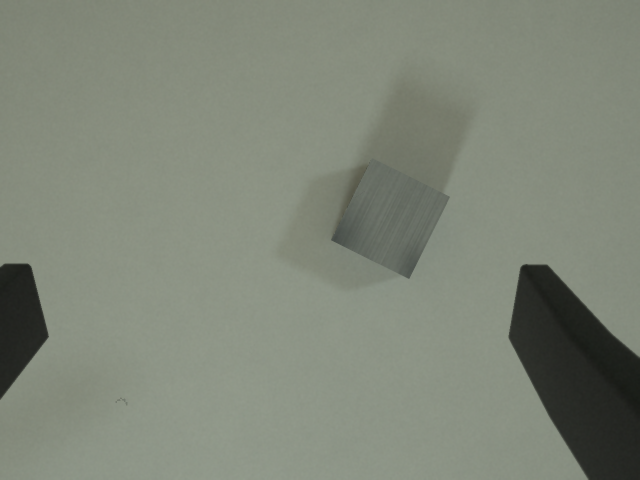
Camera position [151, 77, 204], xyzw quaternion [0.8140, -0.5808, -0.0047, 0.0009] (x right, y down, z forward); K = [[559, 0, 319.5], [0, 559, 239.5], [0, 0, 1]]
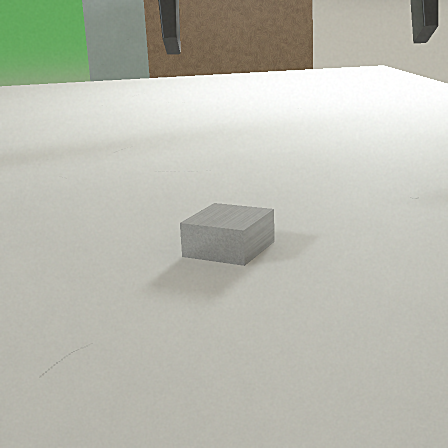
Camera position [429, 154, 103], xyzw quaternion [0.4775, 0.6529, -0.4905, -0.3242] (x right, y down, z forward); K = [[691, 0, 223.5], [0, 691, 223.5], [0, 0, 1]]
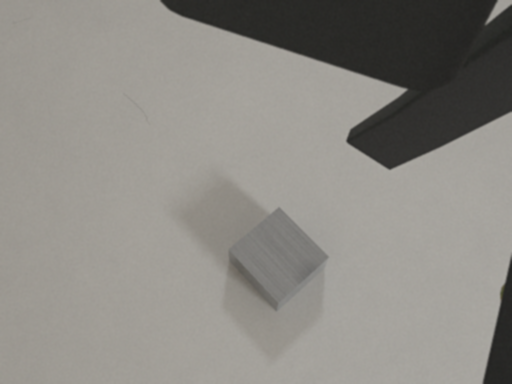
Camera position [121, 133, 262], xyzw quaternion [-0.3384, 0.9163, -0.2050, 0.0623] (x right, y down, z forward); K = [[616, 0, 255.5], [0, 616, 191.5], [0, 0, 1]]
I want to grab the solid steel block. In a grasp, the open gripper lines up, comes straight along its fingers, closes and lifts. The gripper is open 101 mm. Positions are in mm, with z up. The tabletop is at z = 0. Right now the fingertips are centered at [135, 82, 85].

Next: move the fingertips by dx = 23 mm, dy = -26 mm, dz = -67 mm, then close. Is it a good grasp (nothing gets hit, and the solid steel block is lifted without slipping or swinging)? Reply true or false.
false
